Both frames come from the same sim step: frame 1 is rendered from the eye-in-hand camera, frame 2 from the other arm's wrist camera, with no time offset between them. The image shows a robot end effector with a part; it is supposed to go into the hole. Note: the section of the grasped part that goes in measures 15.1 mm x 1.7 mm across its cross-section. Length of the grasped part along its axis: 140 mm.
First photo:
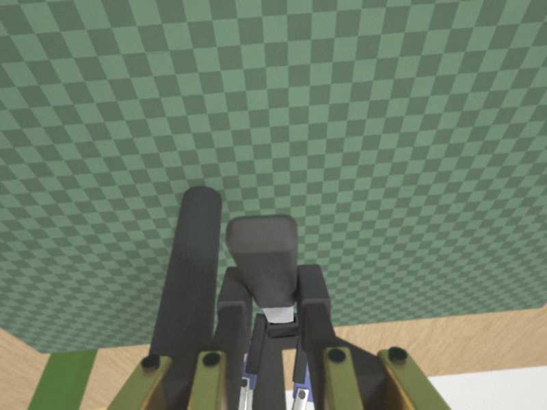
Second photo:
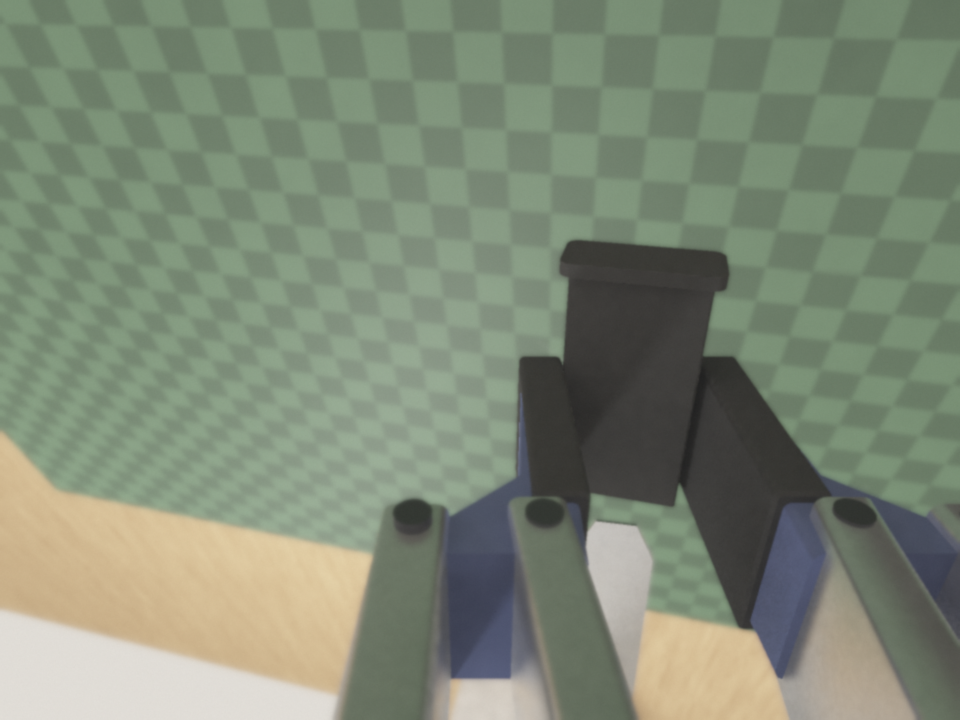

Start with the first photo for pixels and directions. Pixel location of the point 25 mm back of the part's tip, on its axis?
(279, 315)
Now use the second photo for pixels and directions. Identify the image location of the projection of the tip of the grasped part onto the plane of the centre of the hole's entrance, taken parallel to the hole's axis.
(620, 491)
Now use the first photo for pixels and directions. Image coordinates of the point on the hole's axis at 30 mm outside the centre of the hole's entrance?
(282, 312)
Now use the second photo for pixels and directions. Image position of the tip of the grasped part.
(616, 522)
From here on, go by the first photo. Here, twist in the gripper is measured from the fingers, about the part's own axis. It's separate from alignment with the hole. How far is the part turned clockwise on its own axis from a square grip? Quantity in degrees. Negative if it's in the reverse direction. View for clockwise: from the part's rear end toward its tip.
0
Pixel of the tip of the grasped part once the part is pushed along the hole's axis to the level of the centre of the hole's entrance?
(281, 323)
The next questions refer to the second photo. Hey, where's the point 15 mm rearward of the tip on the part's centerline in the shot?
(610, 578)
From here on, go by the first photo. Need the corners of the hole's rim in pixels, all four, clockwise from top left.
(269, 319), (295, 316), (296, 322), (270, 325)
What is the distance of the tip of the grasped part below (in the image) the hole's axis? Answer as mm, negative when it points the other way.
2.0
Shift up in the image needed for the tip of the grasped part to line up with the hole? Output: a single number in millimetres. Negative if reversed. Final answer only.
2.0
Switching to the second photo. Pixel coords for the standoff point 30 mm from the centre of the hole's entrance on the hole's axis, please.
(600, 595)
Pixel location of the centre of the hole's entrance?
(615, 484)
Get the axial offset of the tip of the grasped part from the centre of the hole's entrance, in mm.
7.5
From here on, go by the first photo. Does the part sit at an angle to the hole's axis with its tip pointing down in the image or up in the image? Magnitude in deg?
0°
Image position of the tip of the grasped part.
(281, 322)
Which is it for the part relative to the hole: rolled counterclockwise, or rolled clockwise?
clockwise
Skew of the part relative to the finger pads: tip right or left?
right
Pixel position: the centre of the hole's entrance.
(282, 320)
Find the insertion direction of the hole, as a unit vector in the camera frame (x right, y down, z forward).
[0.03, 0.49, 0.87]
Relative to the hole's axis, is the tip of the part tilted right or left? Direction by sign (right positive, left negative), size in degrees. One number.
1
